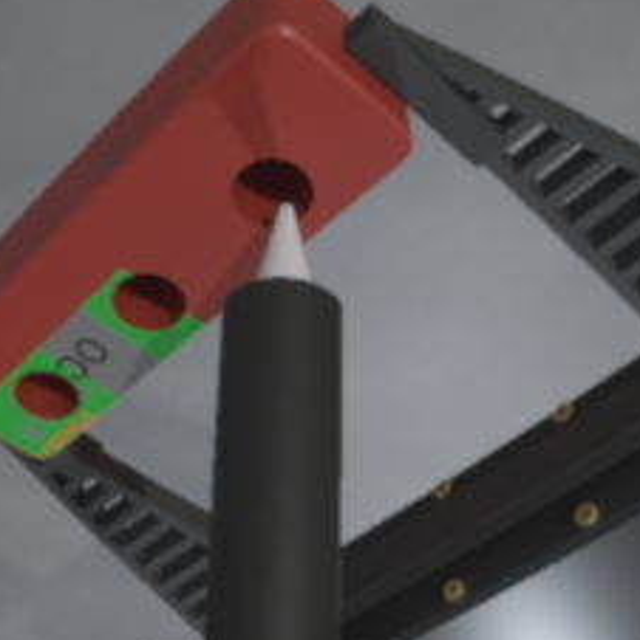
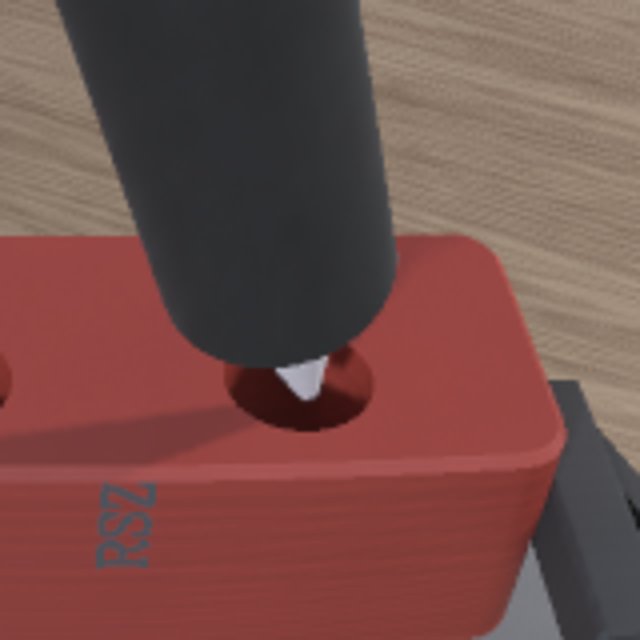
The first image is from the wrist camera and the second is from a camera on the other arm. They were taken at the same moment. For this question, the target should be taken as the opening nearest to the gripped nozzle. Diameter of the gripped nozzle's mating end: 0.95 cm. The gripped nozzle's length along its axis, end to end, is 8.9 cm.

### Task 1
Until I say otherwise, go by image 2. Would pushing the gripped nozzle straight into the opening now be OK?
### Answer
Not yet. Tilt the gripped nozzle's back end 12° right and 18° farther from the camera, pivoting on its tip. Move the gripped nozzle 2.5 mm farther from the camera. Then guide it straight in.
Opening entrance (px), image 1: (272, 193)
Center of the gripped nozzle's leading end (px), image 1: (286, 207)
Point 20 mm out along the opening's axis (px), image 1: (269, 276)
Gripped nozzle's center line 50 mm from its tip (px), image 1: (275, 532)
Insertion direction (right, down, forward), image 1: [0.00, -0.68, 0.73]
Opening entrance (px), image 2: (298, 378)
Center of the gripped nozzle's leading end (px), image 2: (307, 388)
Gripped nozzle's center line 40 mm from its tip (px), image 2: (223, 49)
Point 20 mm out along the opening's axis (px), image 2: (331, 179)
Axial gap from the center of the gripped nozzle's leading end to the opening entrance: 1.3 mm
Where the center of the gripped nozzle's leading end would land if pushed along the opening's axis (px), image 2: (305, 400)
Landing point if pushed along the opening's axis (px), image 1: (286, 203)
